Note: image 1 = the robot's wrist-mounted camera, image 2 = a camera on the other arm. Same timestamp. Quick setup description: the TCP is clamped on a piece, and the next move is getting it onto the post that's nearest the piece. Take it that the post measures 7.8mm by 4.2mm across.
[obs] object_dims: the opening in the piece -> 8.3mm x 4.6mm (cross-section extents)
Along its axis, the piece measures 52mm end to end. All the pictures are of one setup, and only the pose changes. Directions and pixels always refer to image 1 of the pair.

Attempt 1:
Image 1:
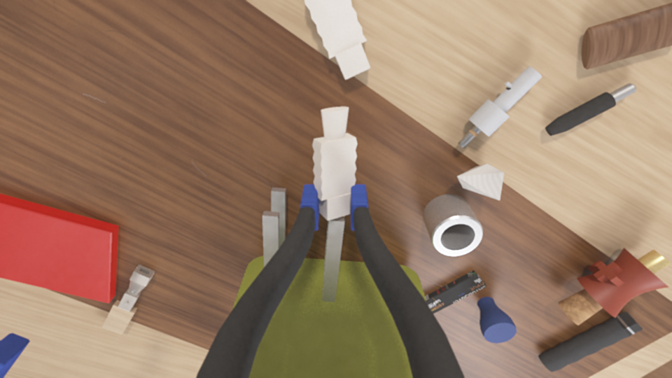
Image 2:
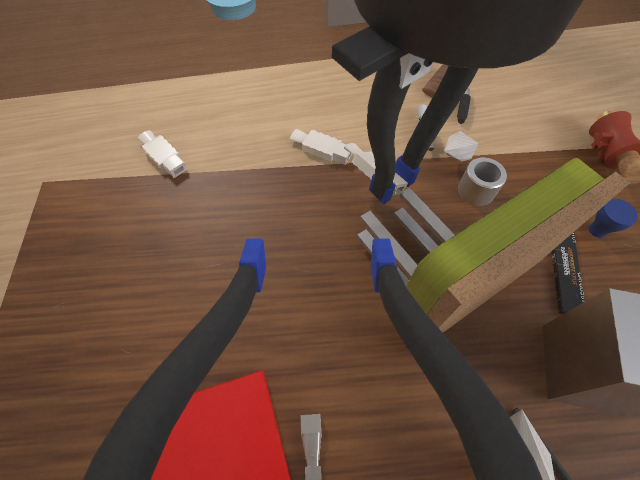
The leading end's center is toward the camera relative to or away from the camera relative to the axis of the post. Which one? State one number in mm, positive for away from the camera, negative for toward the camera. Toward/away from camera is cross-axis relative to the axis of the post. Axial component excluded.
-0.1
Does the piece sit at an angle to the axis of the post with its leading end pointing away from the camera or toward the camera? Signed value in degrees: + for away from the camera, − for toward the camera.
-3

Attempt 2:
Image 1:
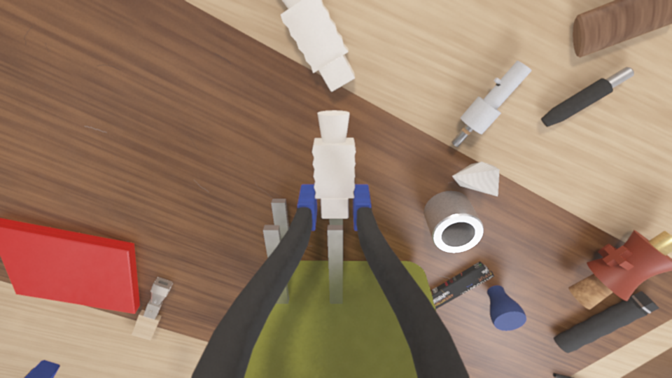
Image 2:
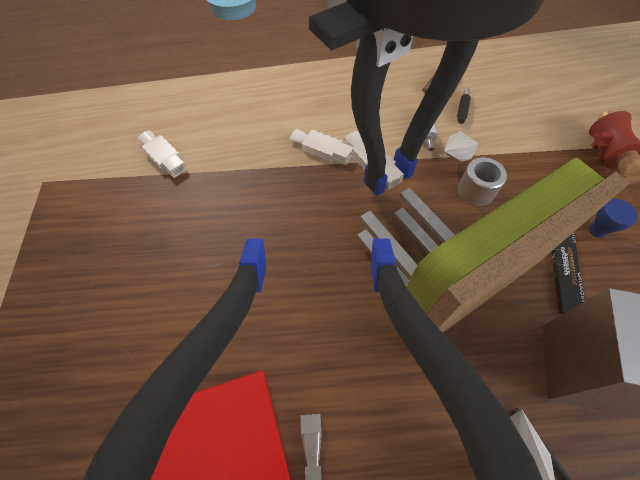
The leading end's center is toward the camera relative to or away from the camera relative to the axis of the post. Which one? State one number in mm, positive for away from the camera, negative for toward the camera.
0.0
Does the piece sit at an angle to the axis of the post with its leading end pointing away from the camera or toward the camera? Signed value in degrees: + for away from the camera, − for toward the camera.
0
